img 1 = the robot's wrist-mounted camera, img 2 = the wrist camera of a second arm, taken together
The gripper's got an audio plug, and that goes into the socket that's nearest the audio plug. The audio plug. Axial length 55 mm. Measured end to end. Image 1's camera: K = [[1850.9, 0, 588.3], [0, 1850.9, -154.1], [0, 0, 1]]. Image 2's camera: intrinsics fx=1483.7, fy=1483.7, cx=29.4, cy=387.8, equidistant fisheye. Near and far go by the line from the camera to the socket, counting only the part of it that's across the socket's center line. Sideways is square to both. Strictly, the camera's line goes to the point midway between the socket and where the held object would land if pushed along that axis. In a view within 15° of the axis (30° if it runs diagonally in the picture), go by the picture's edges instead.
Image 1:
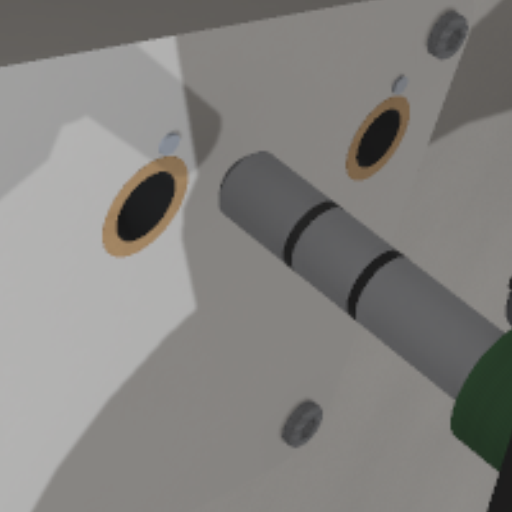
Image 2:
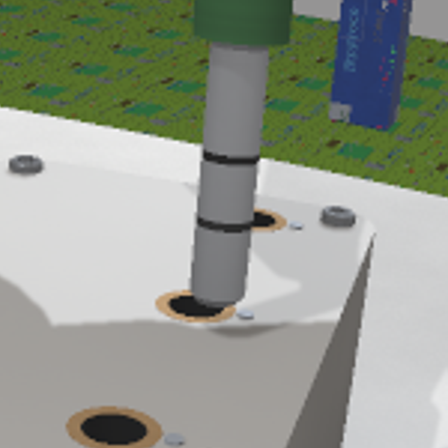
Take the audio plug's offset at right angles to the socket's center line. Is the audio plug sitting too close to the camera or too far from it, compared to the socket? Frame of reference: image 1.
Too far
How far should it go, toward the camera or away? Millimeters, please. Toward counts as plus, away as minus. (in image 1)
+3.3 mm
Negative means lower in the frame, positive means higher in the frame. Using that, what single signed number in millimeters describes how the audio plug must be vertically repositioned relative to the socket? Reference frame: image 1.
-6.3 mm
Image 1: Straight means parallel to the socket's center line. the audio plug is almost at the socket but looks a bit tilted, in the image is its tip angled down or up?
its tip is angled up.
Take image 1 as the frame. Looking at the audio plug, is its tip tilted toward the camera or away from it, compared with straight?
away
